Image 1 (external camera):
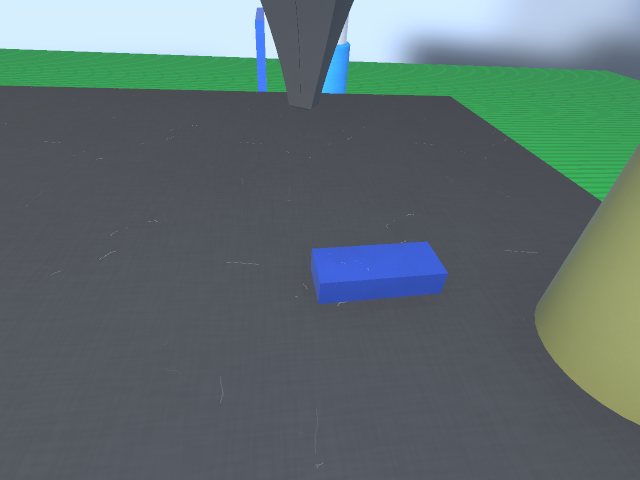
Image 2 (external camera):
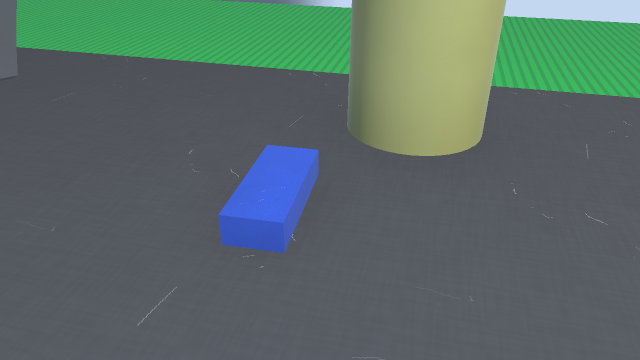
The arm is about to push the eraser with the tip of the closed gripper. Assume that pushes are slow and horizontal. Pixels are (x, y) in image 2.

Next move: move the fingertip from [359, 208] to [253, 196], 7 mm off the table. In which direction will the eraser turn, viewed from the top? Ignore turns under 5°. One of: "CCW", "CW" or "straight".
CW
